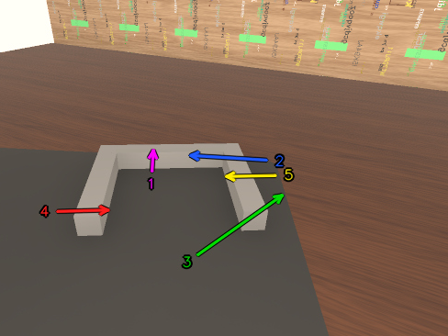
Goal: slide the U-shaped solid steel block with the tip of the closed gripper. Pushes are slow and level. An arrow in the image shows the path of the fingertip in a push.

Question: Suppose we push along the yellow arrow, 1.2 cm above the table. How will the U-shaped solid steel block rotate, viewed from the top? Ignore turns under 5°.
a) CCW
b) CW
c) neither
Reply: c
